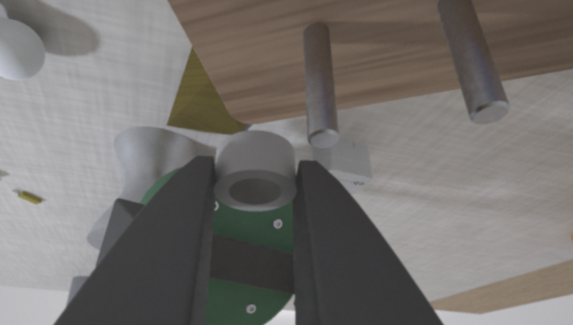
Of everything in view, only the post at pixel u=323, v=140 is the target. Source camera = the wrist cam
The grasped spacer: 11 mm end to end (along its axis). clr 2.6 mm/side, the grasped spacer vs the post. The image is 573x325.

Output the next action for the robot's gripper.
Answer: Move the grasped spacer 17 mm to the right and 3 mm toward the viewer. Then slide it straight on.

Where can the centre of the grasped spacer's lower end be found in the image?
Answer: (255,154)

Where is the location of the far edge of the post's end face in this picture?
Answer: (322,148)

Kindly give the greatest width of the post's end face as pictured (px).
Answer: 26 px

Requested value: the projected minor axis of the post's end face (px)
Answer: 15 px

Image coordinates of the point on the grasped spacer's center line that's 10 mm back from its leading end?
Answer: (255,187)

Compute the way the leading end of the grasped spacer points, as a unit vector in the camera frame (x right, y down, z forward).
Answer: [0.02, -0.87, 0.49]

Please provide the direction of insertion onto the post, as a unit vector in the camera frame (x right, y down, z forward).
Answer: [0.04, -0.89, 0.46]

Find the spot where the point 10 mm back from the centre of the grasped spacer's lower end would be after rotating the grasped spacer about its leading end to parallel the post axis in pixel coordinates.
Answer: (254,188)

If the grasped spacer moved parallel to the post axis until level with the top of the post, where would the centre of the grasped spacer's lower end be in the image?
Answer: (255,149)
